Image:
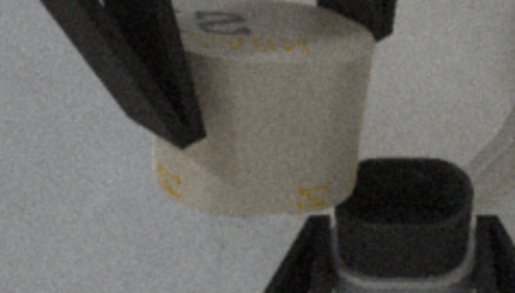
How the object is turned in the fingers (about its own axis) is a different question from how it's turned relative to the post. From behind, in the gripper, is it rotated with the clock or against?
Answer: with
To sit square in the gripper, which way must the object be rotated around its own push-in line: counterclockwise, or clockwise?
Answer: It must be rotated counterclockwise, by 30 degrees.
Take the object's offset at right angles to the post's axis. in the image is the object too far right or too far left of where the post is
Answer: too far left
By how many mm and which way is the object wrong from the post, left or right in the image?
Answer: 18.2 mm left
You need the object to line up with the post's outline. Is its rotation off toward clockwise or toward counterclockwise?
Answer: It's off toward counterclockwise.
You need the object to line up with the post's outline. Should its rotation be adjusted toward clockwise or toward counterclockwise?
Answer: It should be adjusted toward clockwise.
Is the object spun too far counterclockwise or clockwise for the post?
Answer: Counterclockwise
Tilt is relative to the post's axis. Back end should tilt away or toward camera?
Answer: toward
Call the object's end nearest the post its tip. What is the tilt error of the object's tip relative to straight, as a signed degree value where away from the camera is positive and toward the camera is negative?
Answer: -15°
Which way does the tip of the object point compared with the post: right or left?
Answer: Left
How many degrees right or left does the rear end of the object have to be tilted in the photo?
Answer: 12° left.
